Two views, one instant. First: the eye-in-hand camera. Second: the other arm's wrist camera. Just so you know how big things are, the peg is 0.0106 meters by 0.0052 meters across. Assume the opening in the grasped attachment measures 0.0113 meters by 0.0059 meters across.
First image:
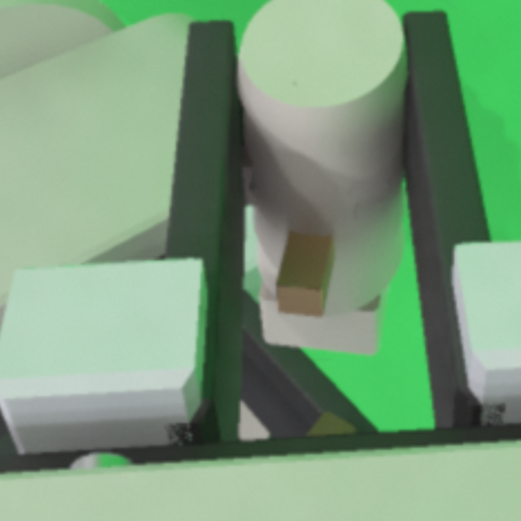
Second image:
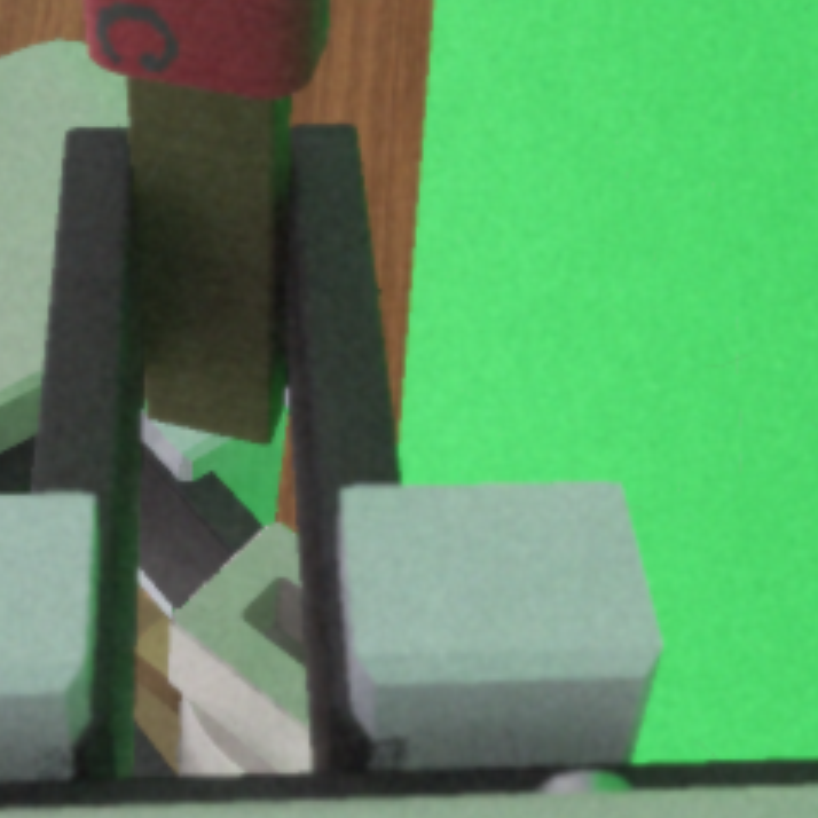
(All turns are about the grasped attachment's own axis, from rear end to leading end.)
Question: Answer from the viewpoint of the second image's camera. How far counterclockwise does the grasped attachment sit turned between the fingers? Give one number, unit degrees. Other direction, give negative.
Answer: 12

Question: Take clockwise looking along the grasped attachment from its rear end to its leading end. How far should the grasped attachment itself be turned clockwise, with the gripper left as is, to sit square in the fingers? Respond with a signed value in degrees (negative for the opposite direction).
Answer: -12

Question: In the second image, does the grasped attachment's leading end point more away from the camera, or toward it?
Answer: Toward
